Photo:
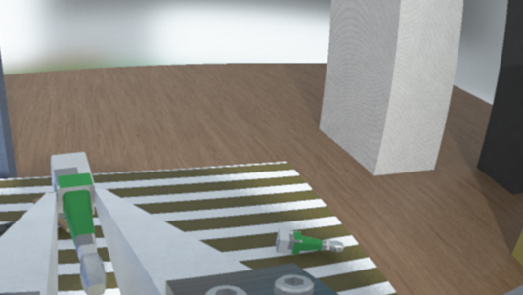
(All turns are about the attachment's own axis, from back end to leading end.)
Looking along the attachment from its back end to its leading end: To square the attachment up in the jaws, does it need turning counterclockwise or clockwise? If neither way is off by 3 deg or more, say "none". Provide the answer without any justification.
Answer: none
